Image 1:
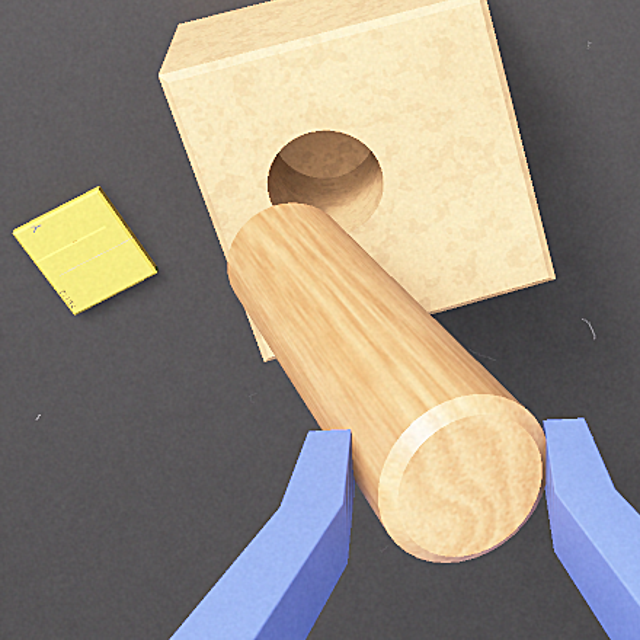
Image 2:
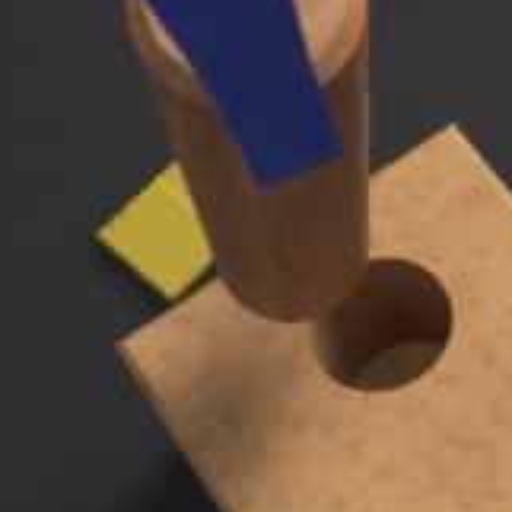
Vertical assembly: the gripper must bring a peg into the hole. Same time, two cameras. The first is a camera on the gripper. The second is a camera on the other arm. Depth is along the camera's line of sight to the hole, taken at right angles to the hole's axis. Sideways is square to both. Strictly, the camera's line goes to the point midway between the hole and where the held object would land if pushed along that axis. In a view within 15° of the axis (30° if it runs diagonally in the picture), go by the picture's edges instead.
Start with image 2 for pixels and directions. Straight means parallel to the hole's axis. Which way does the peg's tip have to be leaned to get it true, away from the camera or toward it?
Toward
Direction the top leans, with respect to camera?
Toward the camera.
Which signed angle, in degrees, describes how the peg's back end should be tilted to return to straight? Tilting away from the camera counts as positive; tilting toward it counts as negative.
+15°
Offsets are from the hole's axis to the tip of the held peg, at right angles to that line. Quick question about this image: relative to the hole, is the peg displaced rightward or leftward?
It's displaced leftward.
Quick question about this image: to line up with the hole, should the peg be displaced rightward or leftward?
It should be displaced rightward.
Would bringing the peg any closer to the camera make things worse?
No
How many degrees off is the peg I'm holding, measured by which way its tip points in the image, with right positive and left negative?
-5°
